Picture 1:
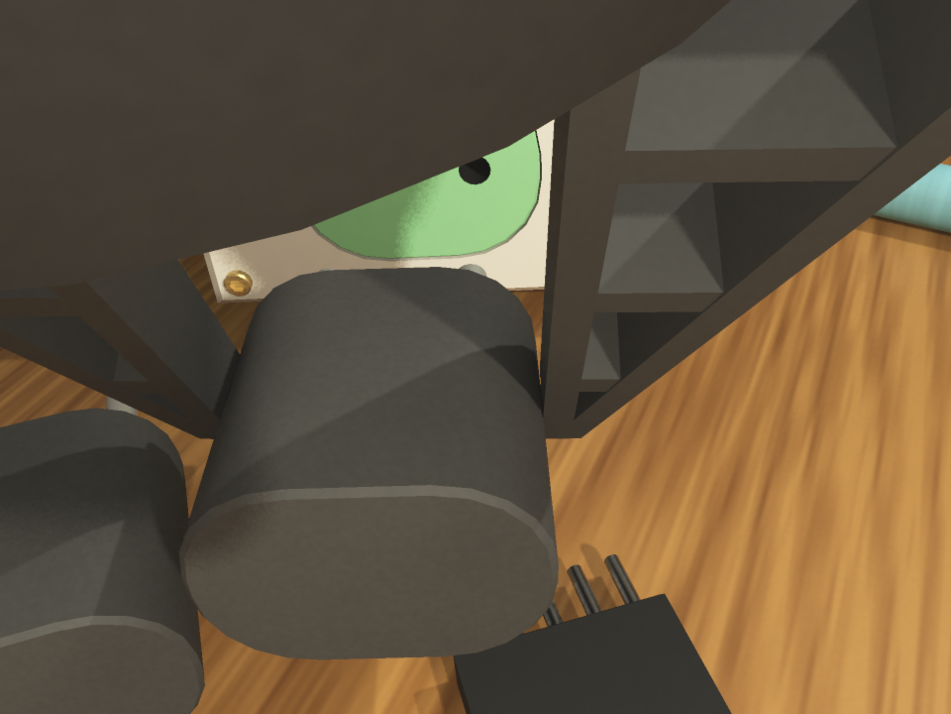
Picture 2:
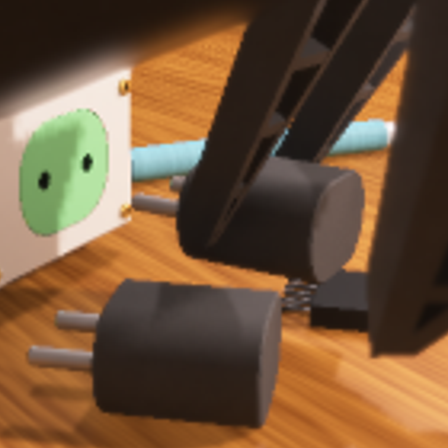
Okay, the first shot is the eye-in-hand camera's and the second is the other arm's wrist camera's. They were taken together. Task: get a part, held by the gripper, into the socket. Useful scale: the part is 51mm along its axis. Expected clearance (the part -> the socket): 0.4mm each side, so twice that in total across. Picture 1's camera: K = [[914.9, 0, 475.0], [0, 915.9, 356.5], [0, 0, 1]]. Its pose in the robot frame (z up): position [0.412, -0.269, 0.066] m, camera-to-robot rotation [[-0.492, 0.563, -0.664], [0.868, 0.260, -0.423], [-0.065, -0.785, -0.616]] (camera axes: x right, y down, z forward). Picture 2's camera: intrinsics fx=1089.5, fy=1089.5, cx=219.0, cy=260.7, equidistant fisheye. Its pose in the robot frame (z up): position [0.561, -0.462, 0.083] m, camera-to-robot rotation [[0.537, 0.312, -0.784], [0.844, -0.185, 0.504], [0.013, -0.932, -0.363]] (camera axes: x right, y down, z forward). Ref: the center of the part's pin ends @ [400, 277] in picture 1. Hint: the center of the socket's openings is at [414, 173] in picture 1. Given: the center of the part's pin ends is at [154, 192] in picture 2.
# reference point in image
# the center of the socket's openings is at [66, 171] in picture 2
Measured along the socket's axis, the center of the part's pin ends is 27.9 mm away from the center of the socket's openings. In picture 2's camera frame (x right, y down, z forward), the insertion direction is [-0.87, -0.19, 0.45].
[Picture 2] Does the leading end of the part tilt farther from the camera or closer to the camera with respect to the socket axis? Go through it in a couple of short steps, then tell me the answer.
If it were straight, the part would be seen about 59° from end-on
It's seen about 61° from end-on
Its back end leans 61 - 59 = 2° farther from the camera, so its leading end points closer to the camera
So: closer
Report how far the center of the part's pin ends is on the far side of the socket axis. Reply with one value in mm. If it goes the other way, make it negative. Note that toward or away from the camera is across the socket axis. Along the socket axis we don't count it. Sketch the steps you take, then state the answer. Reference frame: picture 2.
Picture 2: leading end at [154, 192], socket at [66, 171]
Picture 1: leading end at [400, 277], socket at [414, 173]
Let g be the gap along the axis, d the offset away from picture 2's camera, and s the offset downward in picture 2
s ≈ 1.3 mm
In picture 2 it looks 23.0 mm out along the axis: 0.81 g + 0.58 d = 23.0
In picture 1 it looks 0.3 mm across the axis (right is positive): 0.99 d - 0.11 s = 0.3
Solving: g = 28.1 mm, d = 0.4 mm
So: 0.4
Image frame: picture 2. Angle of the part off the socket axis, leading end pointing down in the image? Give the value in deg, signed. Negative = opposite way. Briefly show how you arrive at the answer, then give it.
Leading end at [154, 192]
50 mm back along its center line: [336, 226]
If it were straight, that would be at [334, 226]
The difference has a component of 1.3 px up in the image
At about 4.25 px/mm, that's 1.3 / 4.25 = 0.3 mm
Its back end leans asin(0.3 / 50) = 0° that way
So: 0
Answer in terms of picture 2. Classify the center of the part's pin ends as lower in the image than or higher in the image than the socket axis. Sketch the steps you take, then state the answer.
Leading end at [154, 192], socket at [66, 171]
Gap along the axis ≈ 27.9 mm
Pushed straight in, it lands at [66, 176]
Its miss has a component of 4.7 px down in the image
Scale that way ≈ 3.73 px/mm
Offset = 4.7 / 3.73 = 1.3 mm
So: lower
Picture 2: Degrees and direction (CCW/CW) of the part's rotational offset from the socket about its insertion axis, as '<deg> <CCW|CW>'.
2 CW
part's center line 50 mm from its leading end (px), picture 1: [371, 578]
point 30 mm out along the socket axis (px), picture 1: [398, 277]
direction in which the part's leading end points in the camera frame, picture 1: [-0.01, -0.62, 0.78]
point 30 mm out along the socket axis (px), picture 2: [160, 189]
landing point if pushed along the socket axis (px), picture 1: [415, 180]
